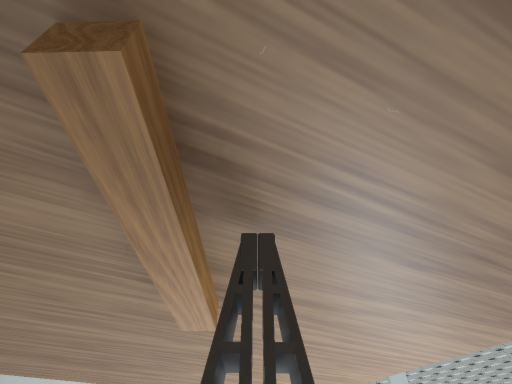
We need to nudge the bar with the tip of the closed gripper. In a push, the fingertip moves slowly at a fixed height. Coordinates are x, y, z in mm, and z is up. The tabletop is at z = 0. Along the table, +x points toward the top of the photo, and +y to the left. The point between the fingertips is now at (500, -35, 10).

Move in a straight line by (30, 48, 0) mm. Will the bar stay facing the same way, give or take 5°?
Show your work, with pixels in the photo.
The push goes from (257, 244) to (111, 193).
In the photo, it goes mostly left.
The center of mass is at (169, 241).
The push's line passes above the center of mass.
Pushing left, above the center of mass, turns it counterclockwise.
Answer: No
